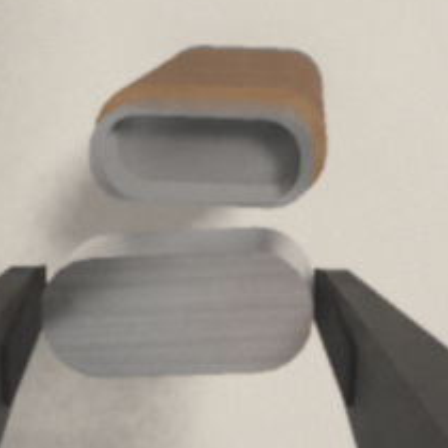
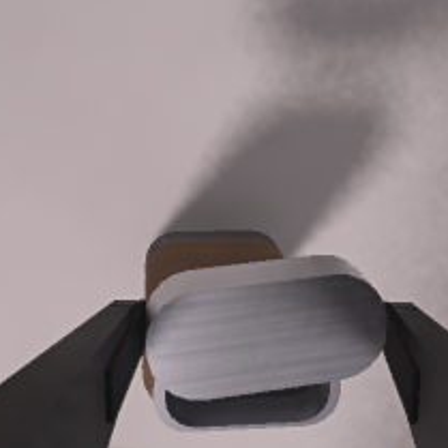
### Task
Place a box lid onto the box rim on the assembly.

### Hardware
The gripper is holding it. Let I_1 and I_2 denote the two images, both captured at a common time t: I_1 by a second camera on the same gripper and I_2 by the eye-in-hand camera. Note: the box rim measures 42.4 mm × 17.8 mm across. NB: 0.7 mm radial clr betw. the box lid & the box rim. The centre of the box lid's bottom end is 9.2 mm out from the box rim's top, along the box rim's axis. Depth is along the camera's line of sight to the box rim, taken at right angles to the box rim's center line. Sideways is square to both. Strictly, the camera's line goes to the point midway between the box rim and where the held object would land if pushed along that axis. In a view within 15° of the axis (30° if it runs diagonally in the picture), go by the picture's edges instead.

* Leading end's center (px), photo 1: (187, 287)
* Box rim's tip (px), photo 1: (200, 159)
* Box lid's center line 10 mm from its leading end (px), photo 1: (179, 305)
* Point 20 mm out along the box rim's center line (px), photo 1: (187, 181)
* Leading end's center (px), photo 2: (259, 312)
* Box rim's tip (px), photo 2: (248, 393)
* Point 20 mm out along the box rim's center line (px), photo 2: (259, 432)
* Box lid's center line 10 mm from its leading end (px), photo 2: (265, 327)
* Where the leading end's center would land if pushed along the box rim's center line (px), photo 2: (254, 299)
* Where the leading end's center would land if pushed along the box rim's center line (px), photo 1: (193, 271)
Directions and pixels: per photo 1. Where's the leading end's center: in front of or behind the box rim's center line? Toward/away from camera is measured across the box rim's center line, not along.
Behind
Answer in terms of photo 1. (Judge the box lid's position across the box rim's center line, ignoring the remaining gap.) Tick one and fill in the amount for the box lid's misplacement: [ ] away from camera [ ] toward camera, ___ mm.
Away from camera, 20.7 mm
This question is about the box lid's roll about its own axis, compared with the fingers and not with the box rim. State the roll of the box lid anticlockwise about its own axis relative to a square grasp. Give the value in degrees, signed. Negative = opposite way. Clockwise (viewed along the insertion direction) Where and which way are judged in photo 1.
6
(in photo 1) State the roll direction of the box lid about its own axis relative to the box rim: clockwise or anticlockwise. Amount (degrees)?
6 deg anticlockwise
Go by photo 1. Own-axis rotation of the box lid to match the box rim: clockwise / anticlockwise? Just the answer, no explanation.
Clockwise
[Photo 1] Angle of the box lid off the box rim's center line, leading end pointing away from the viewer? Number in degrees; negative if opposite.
0
